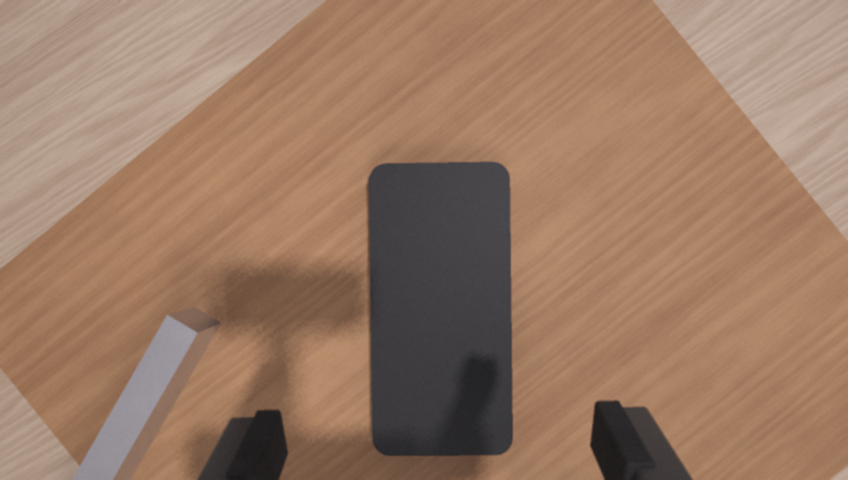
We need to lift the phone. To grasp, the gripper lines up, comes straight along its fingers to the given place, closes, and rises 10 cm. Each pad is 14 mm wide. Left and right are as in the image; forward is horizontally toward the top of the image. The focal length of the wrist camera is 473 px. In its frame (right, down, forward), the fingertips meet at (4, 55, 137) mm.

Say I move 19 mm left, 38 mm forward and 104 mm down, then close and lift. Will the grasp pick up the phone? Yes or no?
No

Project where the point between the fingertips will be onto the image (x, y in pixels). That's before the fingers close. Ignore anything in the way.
(397, 271)

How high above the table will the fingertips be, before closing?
22 mm

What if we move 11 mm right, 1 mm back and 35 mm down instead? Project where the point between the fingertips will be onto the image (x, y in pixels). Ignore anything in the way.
(465, 391)

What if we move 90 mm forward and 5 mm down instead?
(437, 121)

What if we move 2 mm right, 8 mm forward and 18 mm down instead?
(444, 380)

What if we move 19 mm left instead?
(372, 427)

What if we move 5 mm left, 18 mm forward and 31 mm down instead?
(423, 340)

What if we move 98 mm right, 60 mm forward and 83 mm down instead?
(648, 226)

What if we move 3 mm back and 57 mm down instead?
(435, 378)
